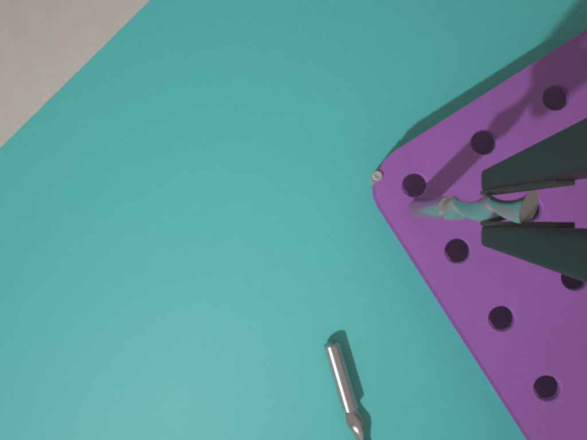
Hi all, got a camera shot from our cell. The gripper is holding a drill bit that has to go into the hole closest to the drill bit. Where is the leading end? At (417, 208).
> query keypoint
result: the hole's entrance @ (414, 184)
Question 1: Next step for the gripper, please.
Tilt the drill bit's rear end 7 degrees left, pivoting on its leading end. Shift the drill bit 10.8 mm up in the image. Then push it straight in.
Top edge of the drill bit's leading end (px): (417, 200)
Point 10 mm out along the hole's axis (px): (419, 182)
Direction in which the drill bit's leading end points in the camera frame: [0.00, -0.03, 1.00]
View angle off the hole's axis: 12 degrees
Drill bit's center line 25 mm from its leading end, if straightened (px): (431, 206)
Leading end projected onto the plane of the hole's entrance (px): (415, 208)
